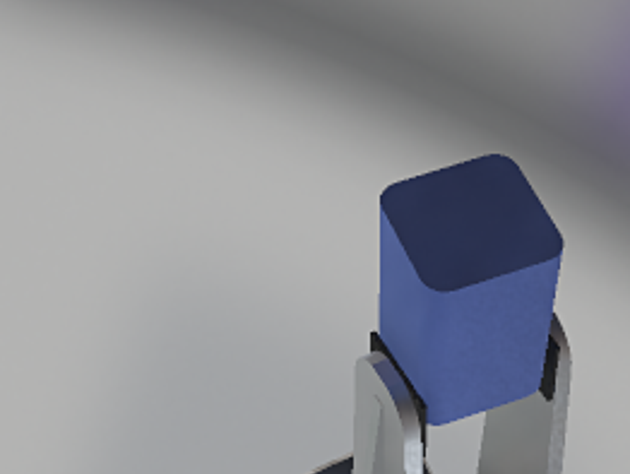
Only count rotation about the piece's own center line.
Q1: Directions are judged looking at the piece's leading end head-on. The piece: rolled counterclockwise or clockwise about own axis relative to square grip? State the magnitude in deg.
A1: 6° clockwise
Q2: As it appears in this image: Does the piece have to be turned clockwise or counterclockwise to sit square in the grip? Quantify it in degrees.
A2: 6° counterclockwise
